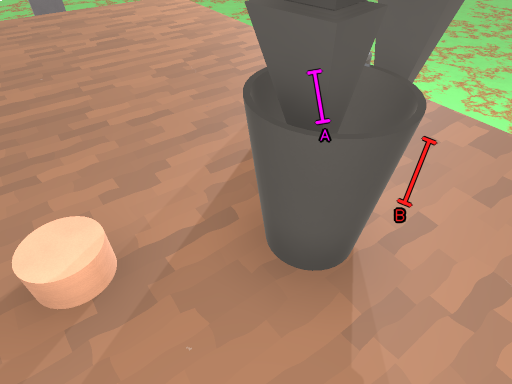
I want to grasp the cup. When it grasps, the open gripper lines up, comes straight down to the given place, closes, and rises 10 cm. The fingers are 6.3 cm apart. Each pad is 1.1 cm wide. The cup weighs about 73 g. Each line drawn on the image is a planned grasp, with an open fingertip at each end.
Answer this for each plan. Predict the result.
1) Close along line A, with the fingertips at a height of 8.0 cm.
It's held firmly, and lifts cleanly.
